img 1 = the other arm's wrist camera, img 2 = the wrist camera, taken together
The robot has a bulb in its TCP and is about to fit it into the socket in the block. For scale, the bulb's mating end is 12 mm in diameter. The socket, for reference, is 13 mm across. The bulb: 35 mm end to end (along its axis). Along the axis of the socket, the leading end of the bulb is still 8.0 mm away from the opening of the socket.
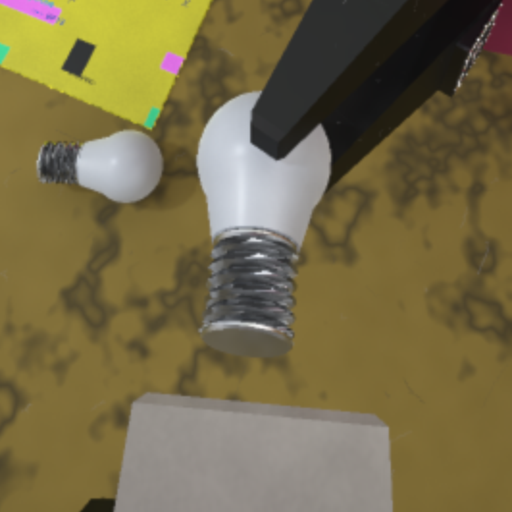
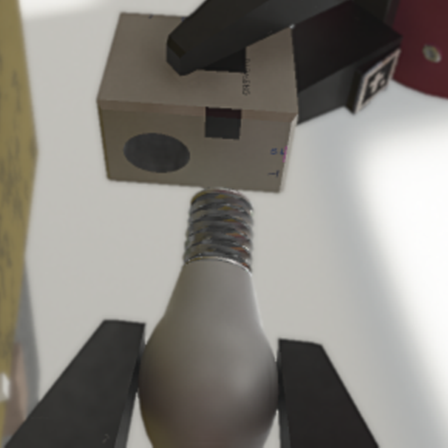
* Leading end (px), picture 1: (246, 343)
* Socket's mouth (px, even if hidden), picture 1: (251, 440)
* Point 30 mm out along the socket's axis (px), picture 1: (266, 210)
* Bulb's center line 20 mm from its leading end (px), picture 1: (261, 189)
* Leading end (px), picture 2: (221, 204)
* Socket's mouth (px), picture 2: (156, 153)
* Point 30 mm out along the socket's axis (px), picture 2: (127, 347)
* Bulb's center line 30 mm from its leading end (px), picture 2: (204, 431)
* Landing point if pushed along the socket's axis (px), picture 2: (223, 162)
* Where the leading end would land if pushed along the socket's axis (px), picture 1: (240, 421)

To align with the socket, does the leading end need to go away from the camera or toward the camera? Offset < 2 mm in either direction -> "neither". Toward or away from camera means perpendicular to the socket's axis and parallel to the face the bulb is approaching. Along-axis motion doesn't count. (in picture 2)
neither

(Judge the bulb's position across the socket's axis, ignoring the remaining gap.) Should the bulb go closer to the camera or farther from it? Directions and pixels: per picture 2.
Closer

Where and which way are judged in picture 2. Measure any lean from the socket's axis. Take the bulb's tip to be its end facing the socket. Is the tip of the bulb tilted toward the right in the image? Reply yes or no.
yes

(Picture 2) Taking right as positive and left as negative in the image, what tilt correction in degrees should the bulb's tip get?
-2°

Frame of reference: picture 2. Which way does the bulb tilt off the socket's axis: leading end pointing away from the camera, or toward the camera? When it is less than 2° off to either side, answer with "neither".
neither

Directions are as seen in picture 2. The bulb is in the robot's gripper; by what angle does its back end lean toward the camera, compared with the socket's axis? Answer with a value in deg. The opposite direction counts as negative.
1

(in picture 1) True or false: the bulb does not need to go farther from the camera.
False

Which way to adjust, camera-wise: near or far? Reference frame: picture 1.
Far.
